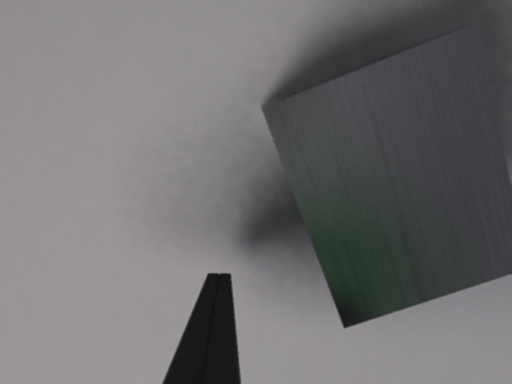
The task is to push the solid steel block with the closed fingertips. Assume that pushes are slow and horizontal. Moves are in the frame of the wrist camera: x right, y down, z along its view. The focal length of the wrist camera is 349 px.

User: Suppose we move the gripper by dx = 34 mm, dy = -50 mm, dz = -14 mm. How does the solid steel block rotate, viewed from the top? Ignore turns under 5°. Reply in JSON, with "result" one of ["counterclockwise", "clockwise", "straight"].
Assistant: {"result": "clockwise"}
